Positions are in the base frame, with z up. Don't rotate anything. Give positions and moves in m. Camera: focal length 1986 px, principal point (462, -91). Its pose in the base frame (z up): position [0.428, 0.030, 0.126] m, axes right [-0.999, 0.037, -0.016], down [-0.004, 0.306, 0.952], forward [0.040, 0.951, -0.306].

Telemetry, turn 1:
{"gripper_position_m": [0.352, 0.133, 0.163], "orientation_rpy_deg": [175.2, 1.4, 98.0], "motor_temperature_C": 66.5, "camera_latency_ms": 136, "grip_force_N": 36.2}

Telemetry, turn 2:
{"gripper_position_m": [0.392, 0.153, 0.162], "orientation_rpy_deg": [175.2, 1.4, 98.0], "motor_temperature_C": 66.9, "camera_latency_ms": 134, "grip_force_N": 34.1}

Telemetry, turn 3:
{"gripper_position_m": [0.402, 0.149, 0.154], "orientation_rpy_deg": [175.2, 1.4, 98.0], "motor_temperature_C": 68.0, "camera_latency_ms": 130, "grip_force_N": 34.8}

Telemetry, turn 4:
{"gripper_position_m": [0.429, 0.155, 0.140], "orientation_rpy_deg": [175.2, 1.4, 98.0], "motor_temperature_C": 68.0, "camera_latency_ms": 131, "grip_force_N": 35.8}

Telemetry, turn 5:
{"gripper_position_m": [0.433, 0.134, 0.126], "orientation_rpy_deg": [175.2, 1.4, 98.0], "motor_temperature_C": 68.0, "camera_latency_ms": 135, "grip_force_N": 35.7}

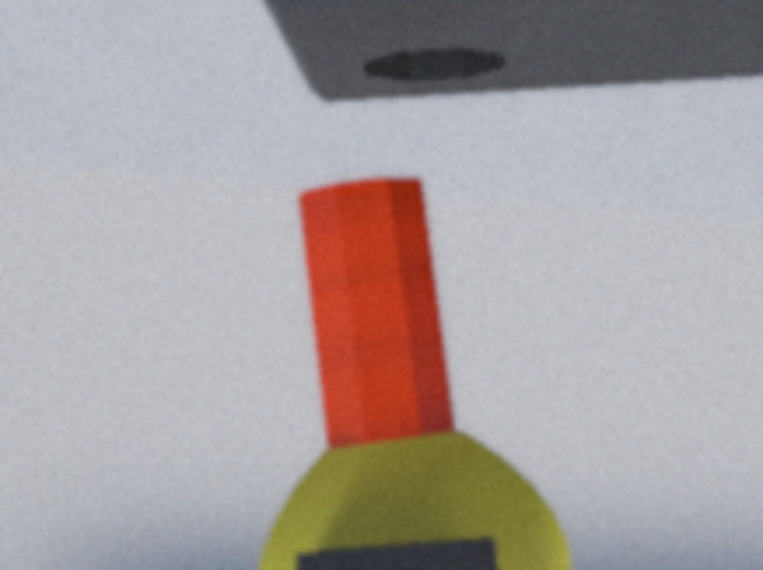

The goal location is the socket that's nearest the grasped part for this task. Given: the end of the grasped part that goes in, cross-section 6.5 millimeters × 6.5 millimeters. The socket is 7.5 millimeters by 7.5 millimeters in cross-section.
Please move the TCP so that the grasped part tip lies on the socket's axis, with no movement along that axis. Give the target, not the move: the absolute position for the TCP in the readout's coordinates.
[0.429, 0.134, 0.126]
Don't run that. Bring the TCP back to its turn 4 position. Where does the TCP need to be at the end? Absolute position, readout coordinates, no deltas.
[0.429, 0.155, 0.140]
